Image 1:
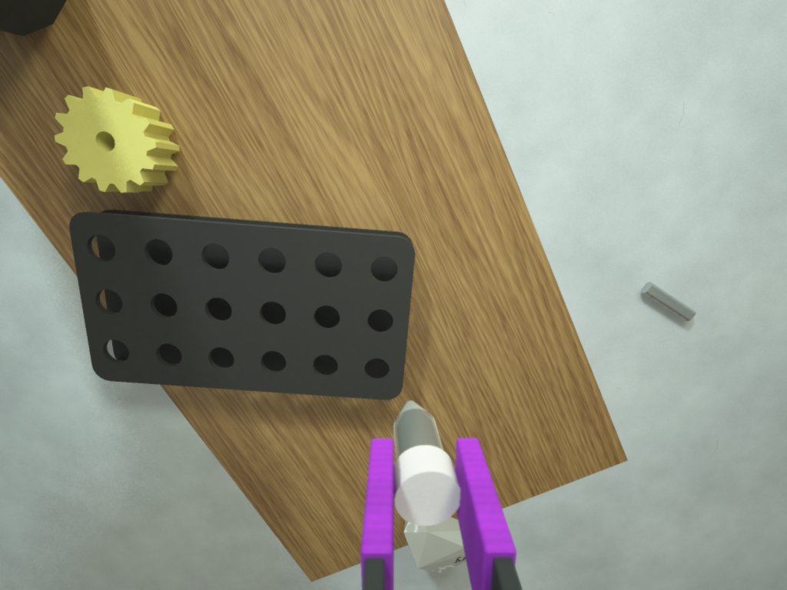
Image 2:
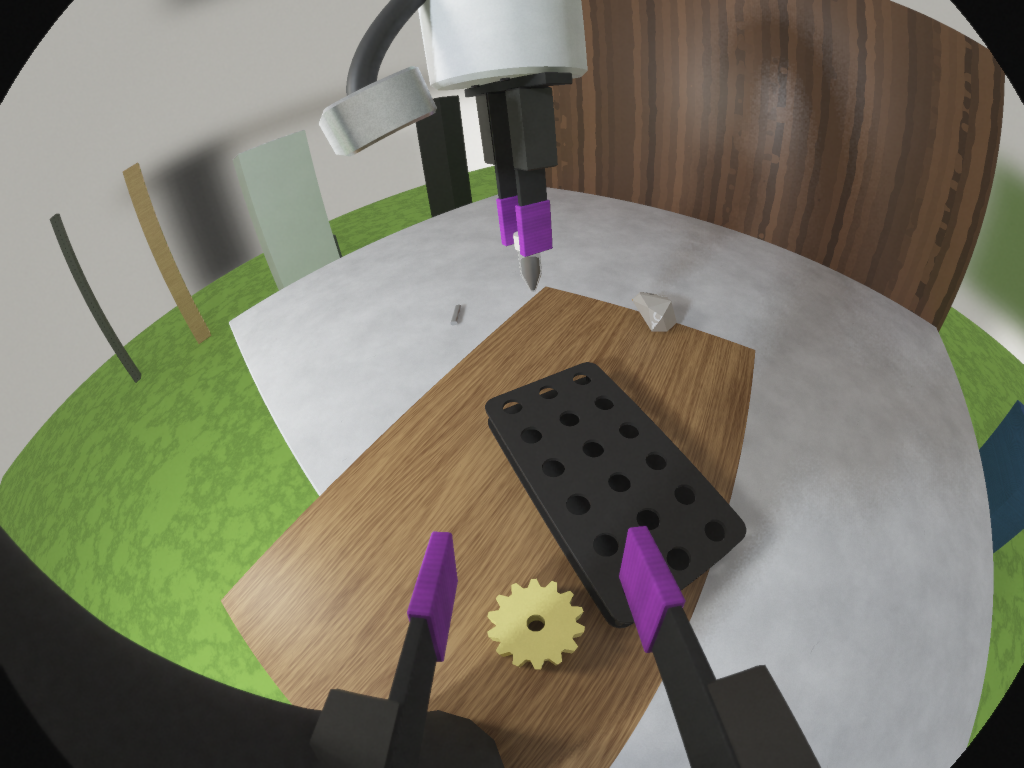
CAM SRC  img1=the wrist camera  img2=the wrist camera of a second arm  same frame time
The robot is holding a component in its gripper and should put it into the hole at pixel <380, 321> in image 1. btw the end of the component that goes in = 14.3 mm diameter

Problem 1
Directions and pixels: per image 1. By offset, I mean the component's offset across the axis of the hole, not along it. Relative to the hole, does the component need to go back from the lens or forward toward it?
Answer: Back from the lens, 1.7 mm.
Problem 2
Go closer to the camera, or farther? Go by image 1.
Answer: Farther.
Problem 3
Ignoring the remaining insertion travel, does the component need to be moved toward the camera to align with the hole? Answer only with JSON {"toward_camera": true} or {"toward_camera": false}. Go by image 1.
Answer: {"toward_camera": false}
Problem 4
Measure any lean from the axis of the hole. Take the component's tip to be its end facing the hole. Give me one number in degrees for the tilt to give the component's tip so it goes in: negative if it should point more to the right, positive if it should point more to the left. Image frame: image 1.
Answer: -4°
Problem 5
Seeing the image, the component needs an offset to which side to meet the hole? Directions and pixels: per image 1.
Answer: The left
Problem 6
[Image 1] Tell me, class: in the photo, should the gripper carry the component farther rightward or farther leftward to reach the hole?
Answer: It should carry it farther leftward.
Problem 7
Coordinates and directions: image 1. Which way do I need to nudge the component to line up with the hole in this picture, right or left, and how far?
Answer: Left, 14.2 mm
